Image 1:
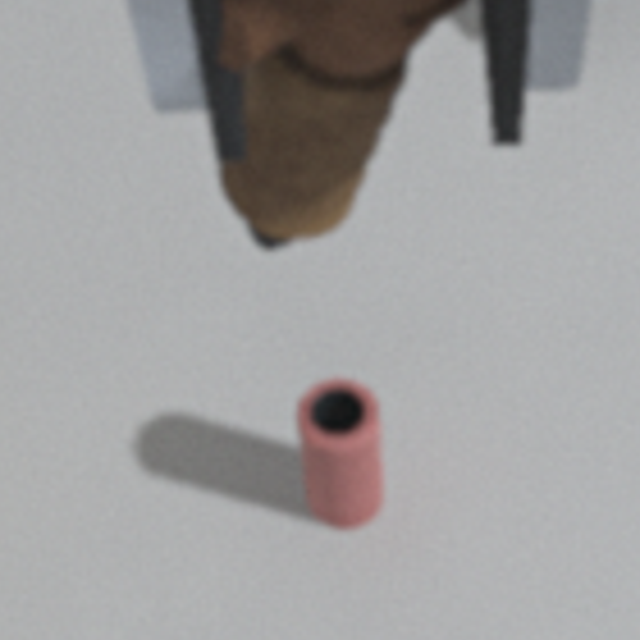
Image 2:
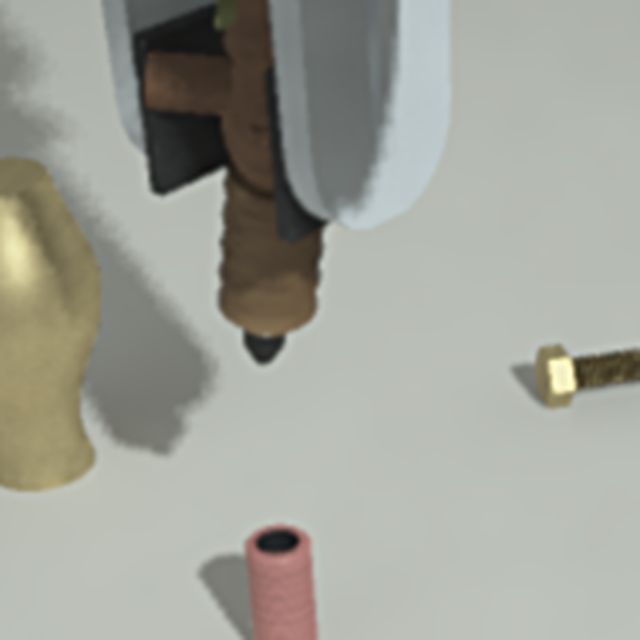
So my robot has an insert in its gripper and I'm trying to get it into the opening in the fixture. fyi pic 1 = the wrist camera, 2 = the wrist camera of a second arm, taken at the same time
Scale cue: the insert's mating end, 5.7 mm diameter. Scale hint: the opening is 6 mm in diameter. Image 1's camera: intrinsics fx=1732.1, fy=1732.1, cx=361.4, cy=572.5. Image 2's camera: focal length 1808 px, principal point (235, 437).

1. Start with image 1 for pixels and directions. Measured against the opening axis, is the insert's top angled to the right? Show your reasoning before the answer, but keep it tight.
Tip at (267, 239)
30 mm back along its center line: (336, 43)
If it were straight, that would be at (235, 15)
The difference has a component of 96.9 px to the right
At about 12.05 px/mm, that's 96.9 / 12.05 = 8.0 mm
Its top leans asin(8.0 / 30) = 15° that way, so its tip points to the left
So: yes

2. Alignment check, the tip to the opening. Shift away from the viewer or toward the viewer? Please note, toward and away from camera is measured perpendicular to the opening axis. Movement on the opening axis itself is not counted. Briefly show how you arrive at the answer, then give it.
Image 1: tip at (267, 239), opening at (337, 411)
Image 2: tip at (262, 358), opening at (277, 541)
Let g be the gap along the axis, d the offset away from image 1's camera, and s the offset to the right in image 1
s ≈ -5.1 mm
In image 1 it looks 17.5 mm out along the axis: 0.53 g + 0.85 d + 0.02 s = 17.5
In image 2 it looks 24.4 mm out along the axis: 0.83 g + 0.4 d - 0.39 s = 24.4
Solving: g = 24.3 mm, d = 5.5 mm
So: toward

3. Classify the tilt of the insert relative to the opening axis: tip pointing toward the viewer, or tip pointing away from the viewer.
away
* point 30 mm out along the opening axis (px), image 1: (321, 242)
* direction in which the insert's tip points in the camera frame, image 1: [-0.24, 0.37, 0.90]
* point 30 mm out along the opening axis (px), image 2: (260, 347)
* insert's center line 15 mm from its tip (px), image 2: (269, 272)
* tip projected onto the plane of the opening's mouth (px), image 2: (275, 511)
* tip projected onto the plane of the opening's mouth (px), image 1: (286, 375)
